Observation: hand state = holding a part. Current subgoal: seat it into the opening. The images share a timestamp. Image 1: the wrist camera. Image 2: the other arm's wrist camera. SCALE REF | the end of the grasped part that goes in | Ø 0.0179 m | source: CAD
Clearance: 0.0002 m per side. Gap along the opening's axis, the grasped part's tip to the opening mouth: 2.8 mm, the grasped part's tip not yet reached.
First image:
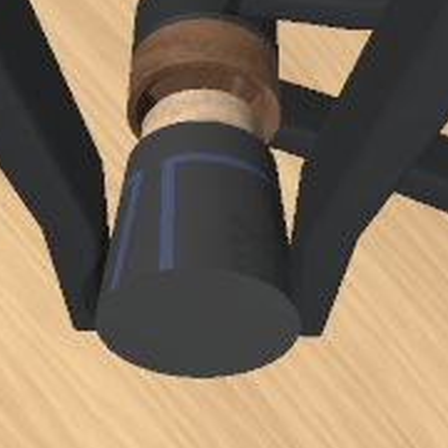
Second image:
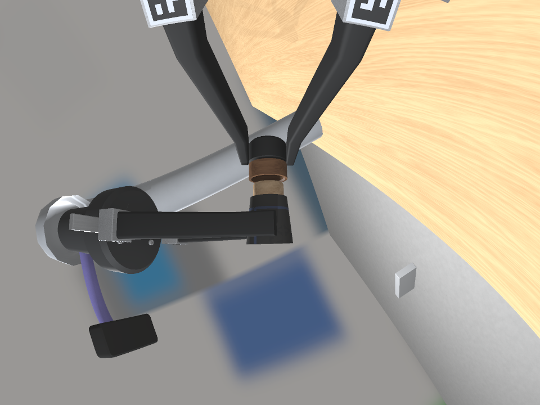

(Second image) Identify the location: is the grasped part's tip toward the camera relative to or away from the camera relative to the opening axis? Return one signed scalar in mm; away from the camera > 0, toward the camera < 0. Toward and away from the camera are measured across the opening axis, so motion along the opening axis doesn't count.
0.0
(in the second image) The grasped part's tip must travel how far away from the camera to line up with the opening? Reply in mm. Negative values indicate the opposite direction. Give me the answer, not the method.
0.0
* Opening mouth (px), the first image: (203, 115)
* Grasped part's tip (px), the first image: (203, 129)
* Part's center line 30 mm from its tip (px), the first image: (198, 295)
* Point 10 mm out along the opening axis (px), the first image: (202, 165)
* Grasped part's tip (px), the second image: (268, 183)
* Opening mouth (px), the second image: (268, 179)
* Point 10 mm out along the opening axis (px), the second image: (268, 195)
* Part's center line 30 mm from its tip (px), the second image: (269, 235)
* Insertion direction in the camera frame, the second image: [-0.02, -0.98, 0.18]
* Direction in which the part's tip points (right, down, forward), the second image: [-0.02, -0.98, 0.18]
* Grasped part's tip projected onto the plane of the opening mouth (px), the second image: (268, 179)
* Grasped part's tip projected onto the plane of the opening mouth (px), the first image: (203, 115)
